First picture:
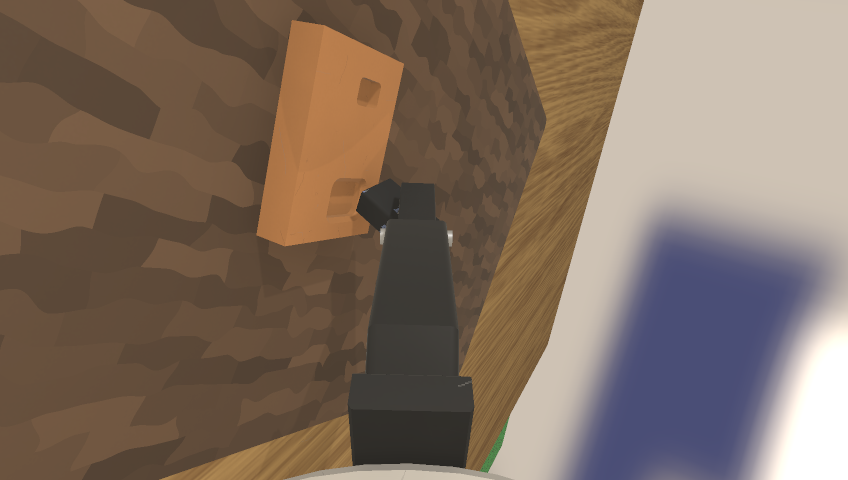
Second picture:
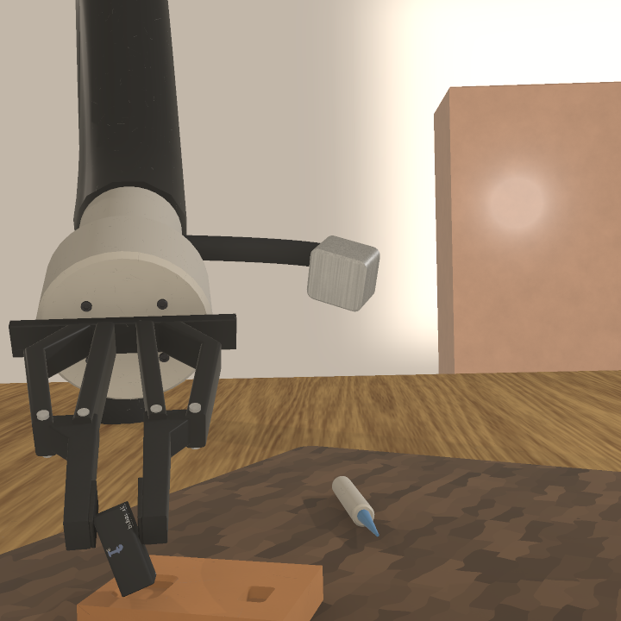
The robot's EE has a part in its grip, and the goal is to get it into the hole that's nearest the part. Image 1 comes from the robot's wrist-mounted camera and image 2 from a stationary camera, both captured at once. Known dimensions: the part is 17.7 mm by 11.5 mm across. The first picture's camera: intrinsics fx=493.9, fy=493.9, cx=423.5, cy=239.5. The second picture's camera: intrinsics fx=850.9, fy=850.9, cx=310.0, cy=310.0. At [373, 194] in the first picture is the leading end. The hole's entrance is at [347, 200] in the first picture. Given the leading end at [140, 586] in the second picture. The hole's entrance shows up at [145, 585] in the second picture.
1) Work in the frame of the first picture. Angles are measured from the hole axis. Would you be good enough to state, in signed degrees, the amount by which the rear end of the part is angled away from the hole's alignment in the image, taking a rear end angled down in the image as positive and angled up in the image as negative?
+22°
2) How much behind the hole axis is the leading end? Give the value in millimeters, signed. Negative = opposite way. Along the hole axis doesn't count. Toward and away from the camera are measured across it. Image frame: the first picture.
10.5
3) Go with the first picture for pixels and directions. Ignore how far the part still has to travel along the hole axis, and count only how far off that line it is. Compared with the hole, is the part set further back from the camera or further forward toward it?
Further back
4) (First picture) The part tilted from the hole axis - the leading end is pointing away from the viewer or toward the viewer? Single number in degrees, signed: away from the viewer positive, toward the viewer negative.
-3
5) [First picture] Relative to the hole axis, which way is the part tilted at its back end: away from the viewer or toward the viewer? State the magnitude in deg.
3° away
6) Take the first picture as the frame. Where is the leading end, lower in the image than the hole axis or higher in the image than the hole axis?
higher
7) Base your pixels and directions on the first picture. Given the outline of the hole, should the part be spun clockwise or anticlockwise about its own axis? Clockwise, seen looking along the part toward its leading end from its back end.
clockwise
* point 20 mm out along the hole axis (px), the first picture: [390, 214]
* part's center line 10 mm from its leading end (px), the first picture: [390, 209]
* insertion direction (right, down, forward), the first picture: [-0.87, -0.30, 0.38]
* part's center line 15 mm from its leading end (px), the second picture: [124, 544]
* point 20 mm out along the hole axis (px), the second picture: [143, 530]
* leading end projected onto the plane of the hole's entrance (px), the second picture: [140, 598]
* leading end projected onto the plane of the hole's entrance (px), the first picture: [364, 191]
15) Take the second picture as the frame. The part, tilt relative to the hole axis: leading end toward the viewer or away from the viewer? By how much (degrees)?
11° toward
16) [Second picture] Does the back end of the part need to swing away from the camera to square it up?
No
